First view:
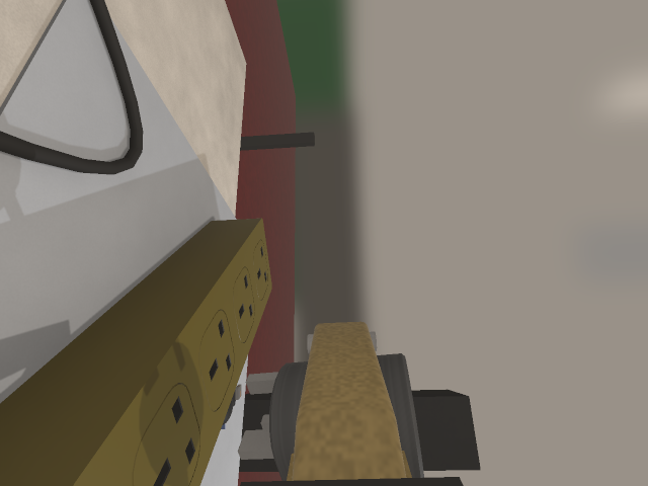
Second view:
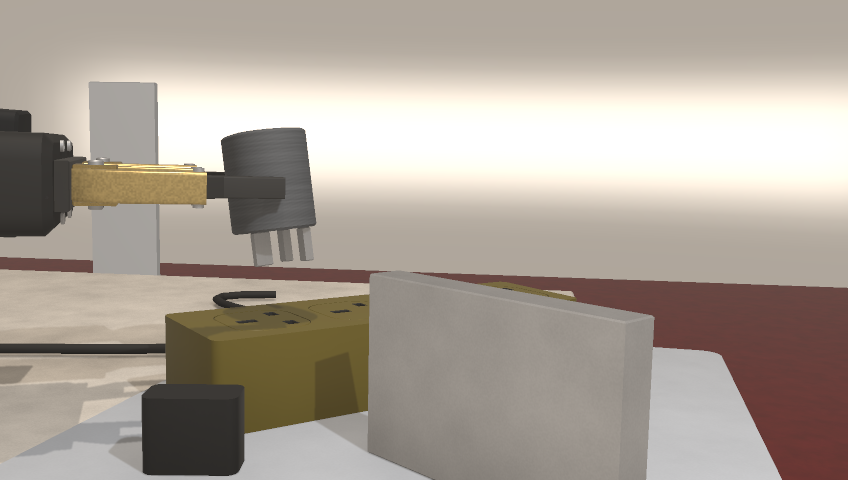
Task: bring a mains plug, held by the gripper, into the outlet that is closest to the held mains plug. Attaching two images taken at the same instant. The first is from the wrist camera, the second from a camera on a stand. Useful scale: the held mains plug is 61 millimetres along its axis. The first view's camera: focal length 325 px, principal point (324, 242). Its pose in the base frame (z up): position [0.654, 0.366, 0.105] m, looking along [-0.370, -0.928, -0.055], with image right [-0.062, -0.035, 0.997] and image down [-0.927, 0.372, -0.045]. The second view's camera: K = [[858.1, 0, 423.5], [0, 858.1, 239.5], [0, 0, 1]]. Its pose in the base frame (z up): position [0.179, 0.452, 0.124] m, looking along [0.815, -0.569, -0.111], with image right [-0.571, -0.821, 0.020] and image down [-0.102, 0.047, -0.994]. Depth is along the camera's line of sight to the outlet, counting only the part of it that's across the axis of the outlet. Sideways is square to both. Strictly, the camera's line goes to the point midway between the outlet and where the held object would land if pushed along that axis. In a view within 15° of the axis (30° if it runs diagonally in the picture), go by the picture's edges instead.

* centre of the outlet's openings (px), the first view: (172, 455)
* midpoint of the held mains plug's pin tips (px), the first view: (248, 426)
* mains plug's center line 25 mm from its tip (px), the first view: (312, 422)
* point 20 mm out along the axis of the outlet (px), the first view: (227, 454)
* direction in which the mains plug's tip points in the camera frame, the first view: [-0.98, 0.14, 0.17]
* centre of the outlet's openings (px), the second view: (262, 319)
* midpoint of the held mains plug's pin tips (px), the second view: (278, 263)
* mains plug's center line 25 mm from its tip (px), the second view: (272, 210)
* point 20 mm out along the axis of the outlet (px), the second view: (262, 277)
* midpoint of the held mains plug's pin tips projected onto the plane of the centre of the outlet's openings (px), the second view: (278, 317)
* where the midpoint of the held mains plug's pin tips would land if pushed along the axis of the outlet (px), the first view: (183, 426)

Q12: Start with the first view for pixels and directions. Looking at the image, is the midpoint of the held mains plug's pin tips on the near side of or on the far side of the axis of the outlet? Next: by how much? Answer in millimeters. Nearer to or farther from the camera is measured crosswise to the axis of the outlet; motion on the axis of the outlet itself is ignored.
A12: 3.9 mm to the far side

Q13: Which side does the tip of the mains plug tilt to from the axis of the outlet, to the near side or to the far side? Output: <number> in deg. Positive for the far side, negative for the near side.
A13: 9

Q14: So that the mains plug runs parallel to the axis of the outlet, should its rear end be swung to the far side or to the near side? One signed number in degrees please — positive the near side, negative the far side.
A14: -9

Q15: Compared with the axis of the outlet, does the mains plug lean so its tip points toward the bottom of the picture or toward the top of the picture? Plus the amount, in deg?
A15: 2° down

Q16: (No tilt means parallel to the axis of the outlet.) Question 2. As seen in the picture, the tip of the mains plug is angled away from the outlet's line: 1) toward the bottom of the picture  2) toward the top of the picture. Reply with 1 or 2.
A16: 1
